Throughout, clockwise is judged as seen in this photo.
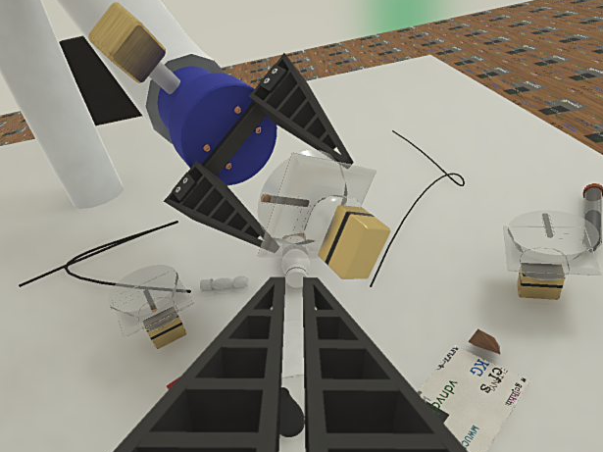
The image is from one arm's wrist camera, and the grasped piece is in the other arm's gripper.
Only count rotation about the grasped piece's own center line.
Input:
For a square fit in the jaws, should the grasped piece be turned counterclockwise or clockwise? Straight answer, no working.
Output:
Clockwise
